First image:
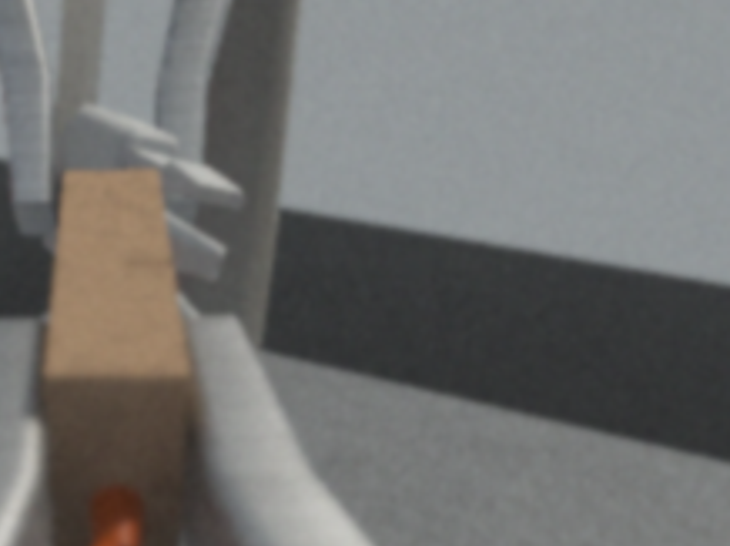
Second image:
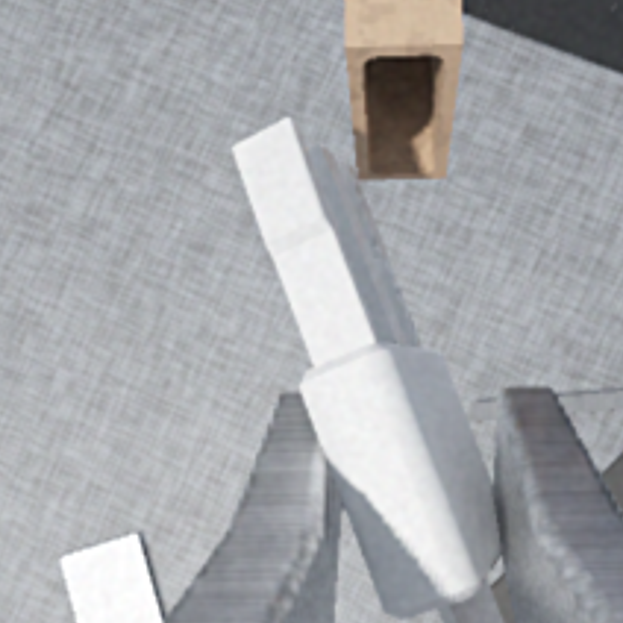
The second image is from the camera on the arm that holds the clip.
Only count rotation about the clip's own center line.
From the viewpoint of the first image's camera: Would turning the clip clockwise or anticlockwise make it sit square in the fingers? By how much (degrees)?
17° anticlockwise

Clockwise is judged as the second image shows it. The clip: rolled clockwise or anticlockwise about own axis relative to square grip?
Anticlockwise

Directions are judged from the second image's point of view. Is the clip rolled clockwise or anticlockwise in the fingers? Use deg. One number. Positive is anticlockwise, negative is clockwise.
17

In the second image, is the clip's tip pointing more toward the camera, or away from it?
Away
